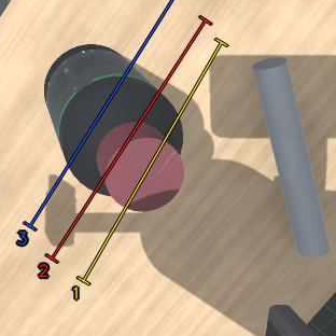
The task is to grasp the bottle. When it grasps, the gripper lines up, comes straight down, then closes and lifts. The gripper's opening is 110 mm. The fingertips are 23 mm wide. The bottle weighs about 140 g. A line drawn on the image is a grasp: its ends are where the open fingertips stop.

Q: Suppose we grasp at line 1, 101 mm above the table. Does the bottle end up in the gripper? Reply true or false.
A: true
